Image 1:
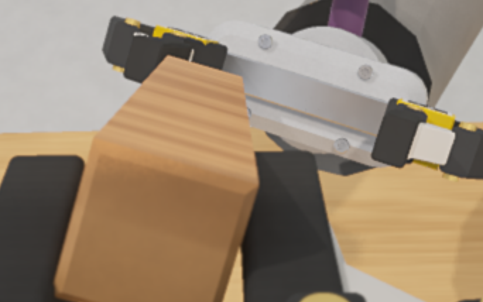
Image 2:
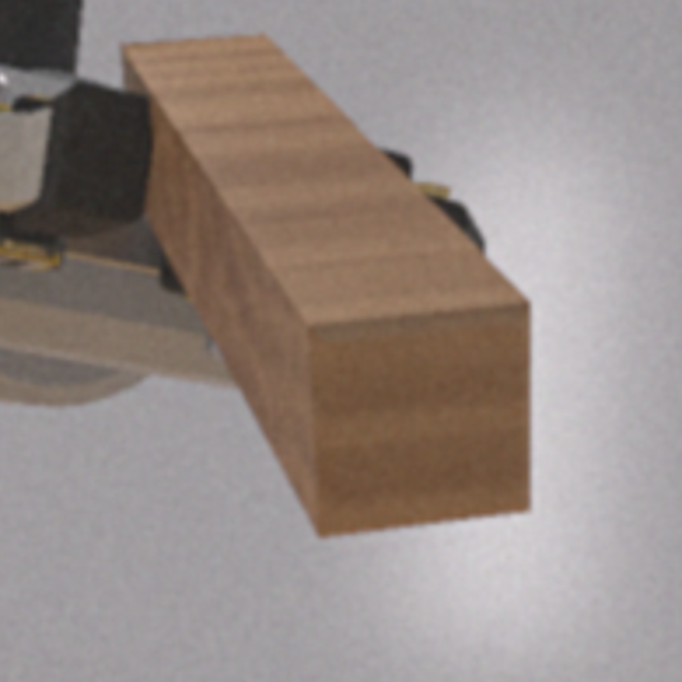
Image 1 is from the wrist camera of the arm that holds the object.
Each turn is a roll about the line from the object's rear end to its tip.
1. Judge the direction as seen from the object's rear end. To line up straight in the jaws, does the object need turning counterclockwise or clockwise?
Counterclockwise
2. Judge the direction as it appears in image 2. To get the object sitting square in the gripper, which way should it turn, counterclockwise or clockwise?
Clockwise
